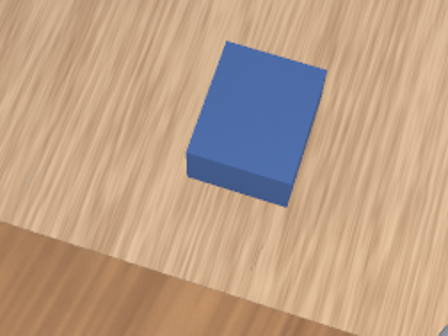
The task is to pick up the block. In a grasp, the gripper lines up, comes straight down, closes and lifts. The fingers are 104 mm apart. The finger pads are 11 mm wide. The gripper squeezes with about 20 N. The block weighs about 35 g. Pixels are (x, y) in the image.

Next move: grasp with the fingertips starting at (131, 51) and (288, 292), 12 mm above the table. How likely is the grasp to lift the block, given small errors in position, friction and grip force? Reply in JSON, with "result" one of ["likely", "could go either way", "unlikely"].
{"result": "unlikely"}
